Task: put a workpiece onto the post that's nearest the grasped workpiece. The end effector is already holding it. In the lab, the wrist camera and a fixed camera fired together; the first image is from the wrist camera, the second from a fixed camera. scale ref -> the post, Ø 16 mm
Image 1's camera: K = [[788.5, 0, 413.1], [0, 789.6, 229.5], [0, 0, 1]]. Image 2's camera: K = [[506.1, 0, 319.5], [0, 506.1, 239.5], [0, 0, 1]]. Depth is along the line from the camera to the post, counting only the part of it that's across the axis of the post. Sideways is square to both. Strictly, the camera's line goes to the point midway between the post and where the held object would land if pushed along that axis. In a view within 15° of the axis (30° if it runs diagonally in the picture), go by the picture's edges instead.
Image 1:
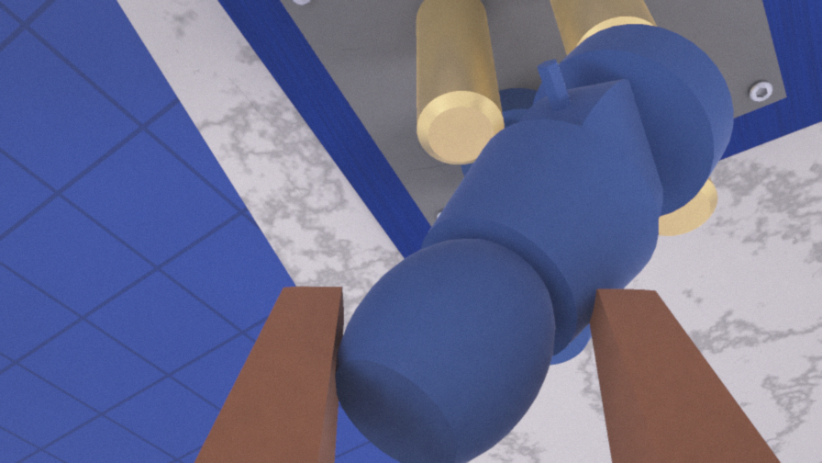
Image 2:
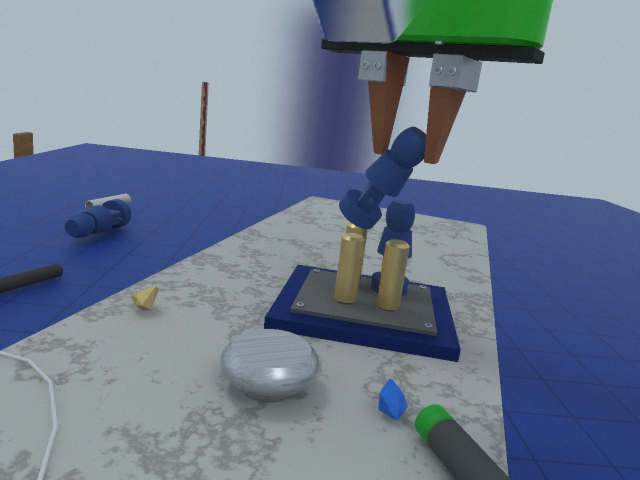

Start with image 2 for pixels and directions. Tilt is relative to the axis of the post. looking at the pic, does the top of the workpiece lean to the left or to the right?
right
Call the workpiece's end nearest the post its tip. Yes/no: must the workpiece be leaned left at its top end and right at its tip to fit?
yes
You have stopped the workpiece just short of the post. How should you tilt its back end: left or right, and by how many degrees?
Left, 28°
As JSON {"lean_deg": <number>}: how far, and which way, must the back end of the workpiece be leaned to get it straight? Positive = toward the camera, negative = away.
{"lean_deg": -18}
